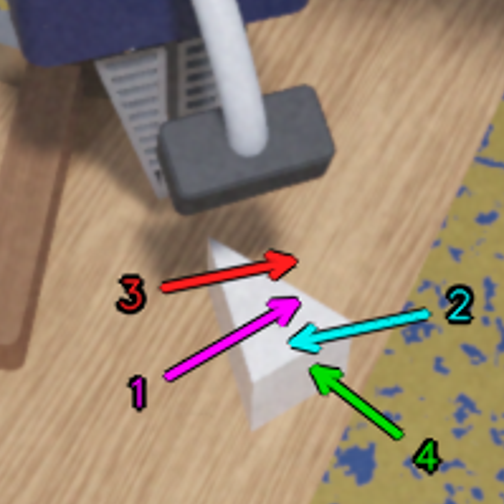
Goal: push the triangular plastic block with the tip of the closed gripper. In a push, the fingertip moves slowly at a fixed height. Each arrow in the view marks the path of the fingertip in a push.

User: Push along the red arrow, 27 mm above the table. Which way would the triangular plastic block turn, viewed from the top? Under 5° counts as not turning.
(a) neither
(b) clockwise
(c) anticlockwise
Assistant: b
